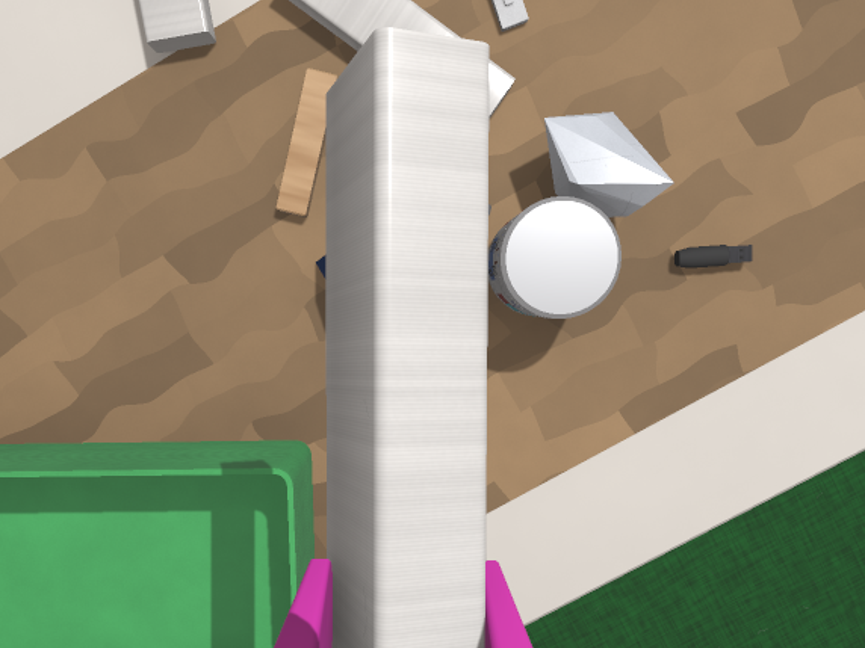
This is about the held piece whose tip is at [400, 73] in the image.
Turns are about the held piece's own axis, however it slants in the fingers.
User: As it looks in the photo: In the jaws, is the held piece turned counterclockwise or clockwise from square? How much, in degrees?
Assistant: clockwise, 20°
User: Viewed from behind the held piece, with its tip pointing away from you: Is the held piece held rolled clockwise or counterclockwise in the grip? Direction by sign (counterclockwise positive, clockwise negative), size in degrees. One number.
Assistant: -20
